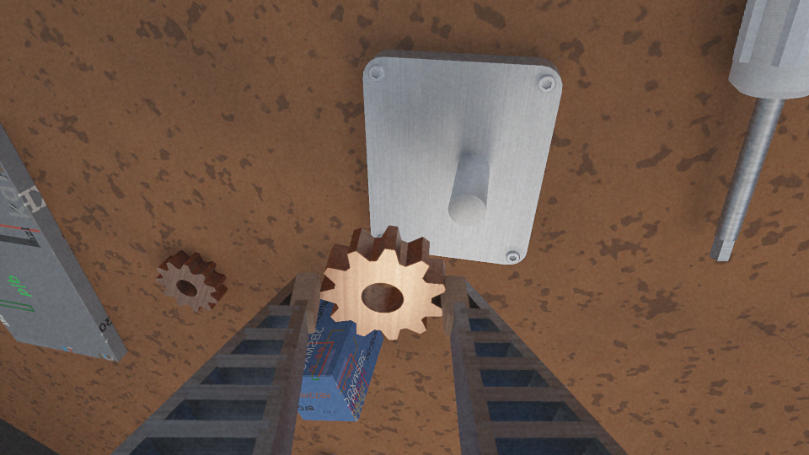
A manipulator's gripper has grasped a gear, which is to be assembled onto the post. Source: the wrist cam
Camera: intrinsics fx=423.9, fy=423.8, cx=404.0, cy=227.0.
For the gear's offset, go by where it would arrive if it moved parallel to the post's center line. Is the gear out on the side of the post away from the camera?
Yes
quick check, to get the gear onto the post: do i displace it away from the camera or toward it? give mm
toward the camera, 17.4 mm
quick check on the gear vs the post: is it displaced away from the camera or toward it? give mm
away from the camera, 17.4 mm
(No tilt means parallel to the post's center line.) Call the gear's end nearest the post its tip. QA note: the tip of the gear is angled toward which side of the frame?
Left
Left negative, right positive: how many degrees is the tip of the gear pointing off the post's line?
-8°
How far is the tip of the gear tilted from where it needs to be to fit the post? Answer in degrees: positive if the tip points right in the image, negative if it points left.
-8°
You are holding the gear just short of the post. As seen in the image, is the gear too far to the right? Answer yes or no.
No
